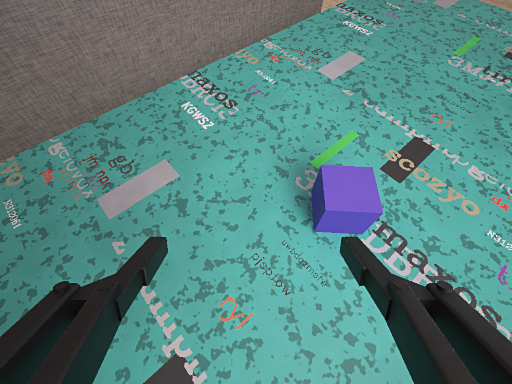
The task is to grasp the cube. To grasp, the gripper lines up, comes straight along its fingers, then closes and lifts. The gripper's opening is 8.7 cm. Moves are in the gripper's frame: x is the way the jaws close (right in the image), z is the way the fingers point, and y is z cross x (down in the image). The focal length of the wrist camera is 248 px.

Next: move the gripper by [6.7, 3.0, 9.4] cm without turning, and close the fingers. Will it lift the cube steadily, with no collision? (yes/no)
no

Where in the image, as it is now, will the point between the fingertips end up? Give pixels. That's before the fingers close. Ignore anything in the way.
[327, 219]

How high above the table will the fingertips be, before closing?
2.4 cm

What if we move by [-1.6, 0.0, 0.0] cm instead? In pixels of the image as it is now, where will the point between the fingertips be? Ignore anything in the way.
[221, 244]
